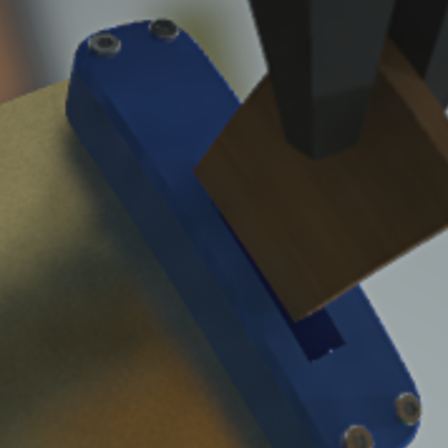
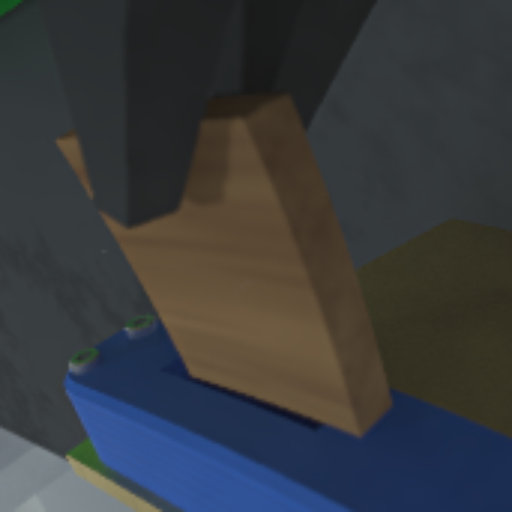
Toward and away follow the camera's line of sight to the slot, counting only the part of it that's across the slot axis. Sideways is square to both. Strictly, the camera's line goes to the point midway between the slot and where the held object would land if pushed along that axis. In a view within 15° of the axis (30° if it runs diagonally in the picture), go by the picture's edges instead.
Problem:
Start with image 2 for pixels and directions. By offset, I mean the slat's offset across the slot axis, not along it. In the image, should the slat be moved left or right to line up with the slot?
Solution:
Left
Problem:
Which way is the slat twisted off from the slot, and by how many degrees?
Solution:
Counterclockwise, 2.0°
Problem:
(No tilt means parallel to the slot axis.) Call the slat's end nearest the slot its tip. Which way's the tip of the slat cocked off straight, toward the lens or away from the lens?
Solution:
Away
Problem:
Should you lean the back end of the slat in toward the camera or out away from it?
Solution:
away
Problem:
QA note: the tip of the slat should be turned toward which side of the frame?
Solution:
Left
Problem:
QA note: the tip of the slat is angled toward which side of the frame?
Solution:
Right
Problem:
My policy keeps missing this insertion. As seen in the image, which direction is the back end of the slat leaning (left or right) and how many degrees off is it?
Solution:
Left, 5.6 degrees
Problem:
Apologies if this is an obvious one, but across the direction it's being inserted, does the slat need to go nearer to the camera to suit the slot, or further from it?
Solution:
further
